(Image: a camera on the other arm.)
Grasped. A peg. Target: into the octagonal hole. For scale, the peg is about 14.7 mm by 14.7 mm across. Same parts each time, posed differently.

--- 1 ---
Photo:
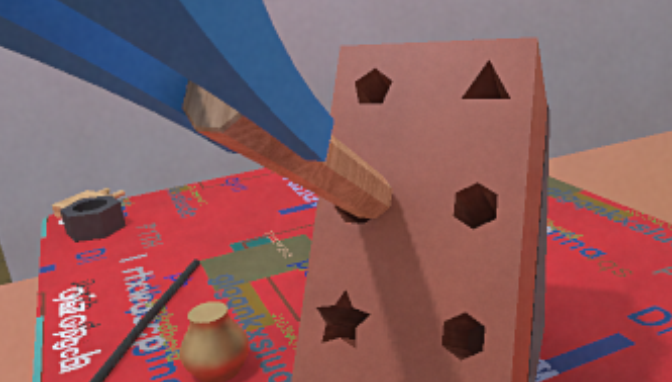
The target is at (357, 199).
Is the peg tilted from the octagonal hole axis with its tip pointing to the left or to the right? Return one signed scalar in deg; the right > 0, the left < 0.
0

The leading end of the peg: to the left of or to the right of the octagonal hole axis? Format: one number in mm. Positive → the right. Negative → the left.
5.7

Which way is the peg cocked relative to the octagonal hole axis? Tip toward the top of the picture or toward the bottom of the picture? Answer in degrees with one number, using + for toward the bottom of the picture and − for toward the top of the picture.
-3
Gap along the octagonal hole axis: 3.4 mm

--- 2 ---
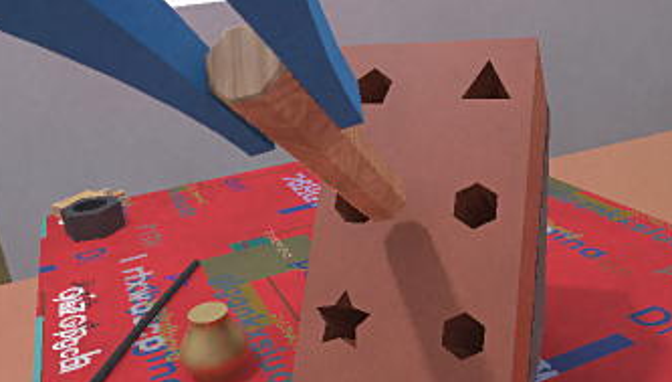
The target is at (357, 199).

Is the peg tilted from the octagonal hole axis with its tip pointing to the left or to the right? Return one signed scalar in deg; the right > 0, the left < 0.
-3

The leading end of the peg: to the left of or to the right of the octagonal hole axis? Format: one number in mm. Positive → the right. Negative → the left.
12.8

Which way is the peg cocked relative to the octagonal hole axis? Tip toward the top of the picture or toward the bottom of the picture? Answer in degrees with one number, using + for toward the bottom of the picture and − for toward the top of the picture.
0
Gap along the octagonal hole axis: 13.8 mm

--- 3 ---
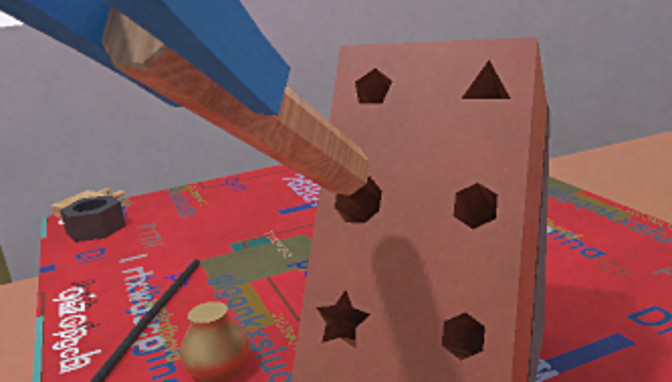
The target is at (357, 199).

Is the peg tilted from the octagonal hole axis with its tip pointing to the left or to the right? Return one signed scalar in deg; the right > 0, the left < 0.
0

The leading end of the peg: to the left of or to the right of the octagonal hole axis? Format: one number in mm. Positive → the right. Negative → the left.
5.3

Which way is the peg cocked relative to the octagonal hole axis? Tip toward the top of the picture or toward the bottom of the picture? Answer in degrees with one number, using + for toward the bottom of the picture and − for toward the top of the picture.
-2
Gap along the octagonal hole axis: 26.1 mm

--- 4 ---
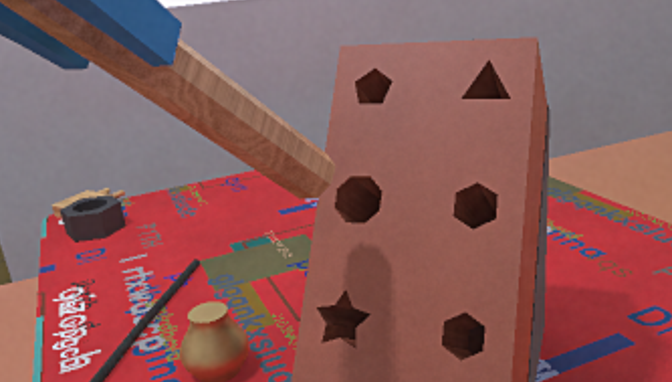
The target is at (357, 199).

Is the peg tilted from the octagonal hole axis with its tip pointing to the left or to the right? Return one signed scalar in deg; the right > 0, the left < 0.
14

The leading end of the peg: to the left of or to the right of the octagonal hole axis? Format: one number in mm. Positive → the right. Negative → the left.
-3.9

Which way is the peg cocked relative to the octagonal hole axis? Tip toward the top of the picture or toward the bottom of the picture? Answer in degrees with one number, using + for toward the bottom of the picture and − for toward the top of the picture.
12
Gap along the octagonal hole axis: 28.3 mm

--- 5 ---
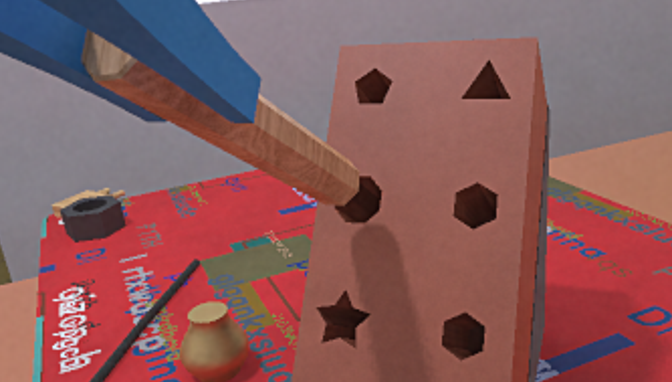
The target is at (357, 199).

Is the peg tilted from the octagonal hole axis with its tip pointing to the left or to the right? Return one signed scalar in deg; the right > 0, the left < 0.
4

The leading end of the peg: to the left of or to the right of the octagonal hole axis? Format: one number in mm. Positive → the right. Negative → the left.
0.2
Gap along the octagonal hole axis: 19.4 mm

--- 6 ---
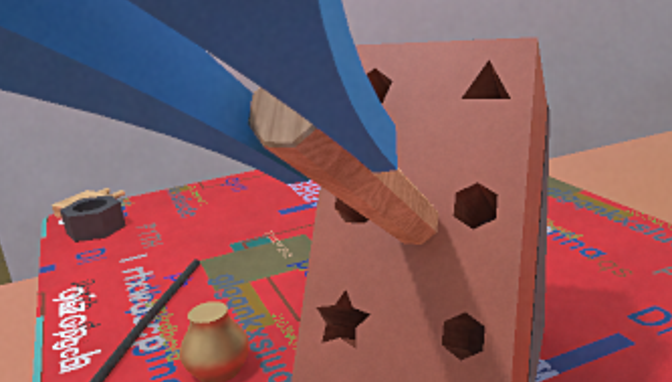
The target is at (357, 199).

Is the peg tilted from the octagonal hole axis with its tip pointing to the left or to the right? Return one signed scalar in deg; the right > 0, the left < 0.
0

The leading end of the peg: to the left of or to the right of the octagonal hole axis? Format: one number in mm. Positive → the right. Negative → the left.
20.8

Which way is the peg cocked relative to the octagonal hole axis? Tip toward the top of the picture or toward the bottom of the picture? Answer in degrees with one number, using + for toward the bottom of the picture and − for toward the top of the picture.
0
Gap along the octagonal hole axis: 4.3 mm
